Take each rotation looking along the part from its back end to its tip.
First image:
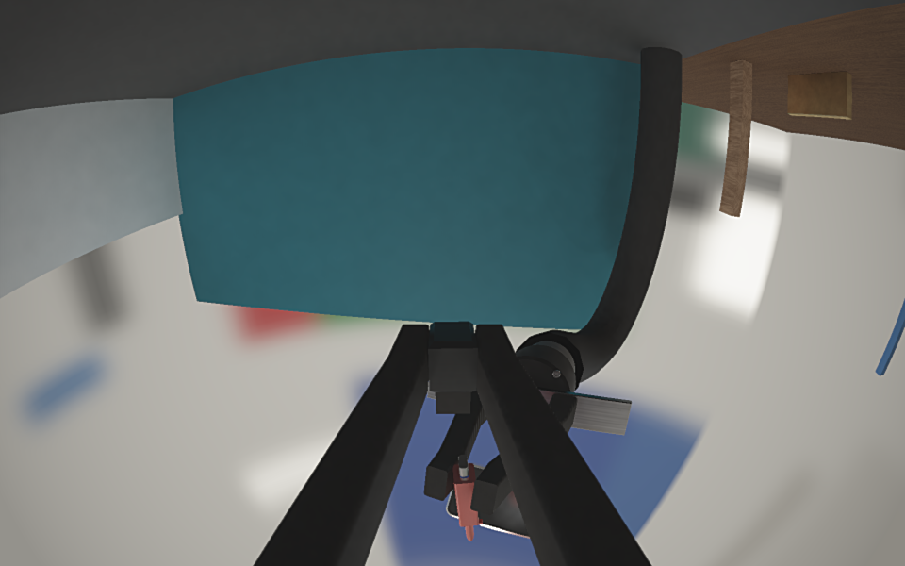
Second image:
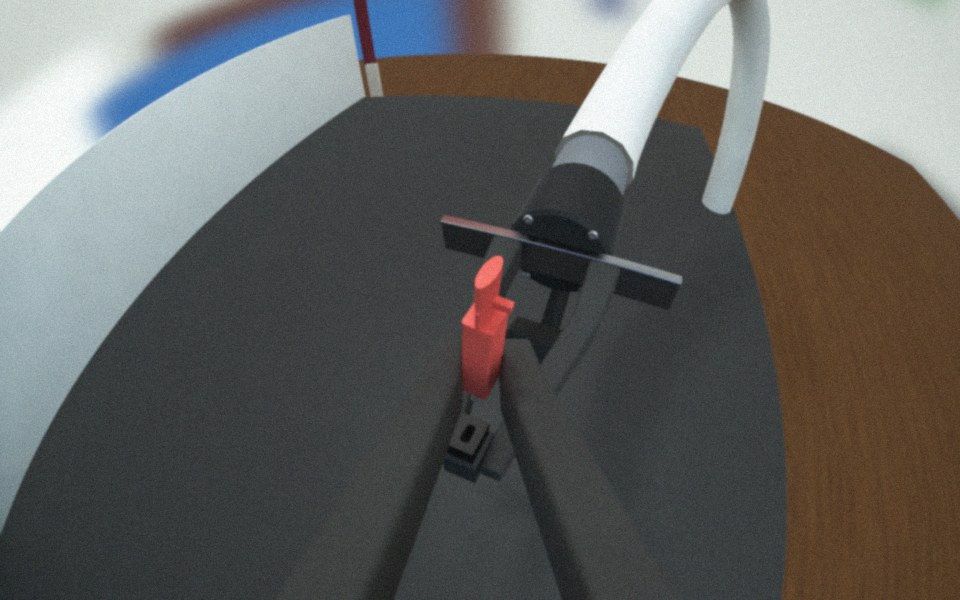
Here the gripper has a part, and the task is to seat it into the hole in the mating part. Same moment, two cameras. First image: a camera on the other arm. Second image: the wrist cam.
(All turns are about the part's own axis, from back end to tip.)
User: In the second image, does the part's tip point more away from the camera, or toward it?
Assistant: Away
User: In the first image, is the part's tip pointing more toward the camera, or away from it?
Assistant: Toward
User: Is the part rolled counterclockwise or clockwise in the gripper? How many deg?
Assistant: Clockwise, 26°
